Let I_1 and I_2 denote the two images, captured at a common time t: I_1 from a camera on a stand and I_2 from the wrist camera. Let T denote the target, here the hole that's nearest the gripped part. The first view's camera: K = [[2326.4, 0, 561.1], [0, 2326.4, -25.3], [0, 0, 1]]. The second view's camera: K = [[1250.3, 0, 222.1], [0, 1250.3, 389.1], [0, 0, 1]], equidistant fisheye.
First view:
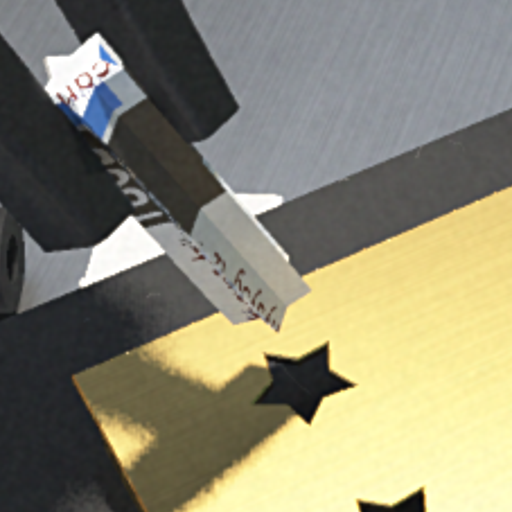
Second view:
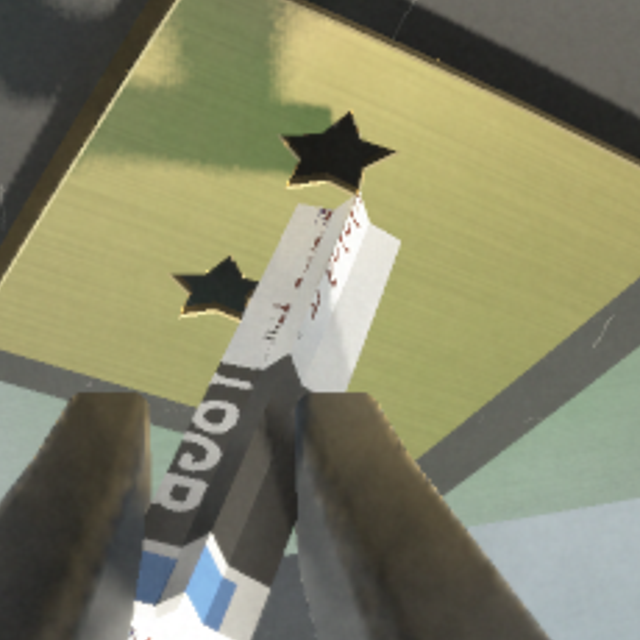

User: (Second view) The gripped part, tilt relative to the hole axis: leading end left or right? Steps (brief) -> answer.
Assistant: Leading end at (347, 231)
50 mm back along its center line: (235, 492)
If it were straight, that would be at (371, 553)
The difference has a component of 129.0 px left
At about 8.77 px/mm, that's 129.0 / 8.77 = 14.7 mm
Its tail end leans asin(14.7 / 50) = 17° that way, so its leading end points right
Final answer: right

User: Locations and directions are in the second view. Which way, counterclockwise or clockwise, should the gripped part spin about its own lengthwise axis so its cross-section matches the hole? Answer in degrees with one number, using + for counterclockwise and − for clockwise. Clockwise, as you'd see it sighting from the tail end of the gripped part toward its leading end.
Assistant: -1

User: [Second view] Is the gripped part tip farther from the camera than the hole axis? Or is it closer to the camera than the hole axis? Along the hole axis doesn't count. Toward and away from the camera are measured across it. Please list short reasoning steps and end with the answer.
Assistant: The second view: leading end at (347, 231), hole at (334, 158)
The first view: leading end at (272, 299), hole at (302, 381)
Let g be the gap along the axis, d the offset away from the second view's camera, and s the offset to the right in the second view
s ≈ 0.9 mm
In the second view it looks 10.3 mm out along the axis: 0.71 g + 0.71 d = 10.3
In the first view it looks 14.6 mm out along the axis: 0.64 g - 0.44 d + 0.63 s = 14.6
Solving: g = 18.9 mm, d = -4.4 mm
Final answer: closer

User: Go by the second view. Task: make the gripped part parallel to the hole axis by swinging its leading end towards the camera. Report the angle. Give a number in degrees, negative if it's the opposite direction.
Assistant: 13
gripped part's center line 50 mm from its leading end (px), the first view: (137, 147)
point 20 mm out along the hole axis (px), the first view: (291, 306)
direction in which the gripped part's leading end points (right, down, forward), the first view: [0.33, 0.58, 0.75]
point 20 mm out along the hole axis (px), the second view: (342, 257)
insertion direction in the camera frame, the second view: [0.00, -0.82, 0.57]
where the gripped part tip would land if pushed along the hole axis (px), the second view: (338, 137)
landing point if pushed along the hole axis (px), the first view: (283, 370)
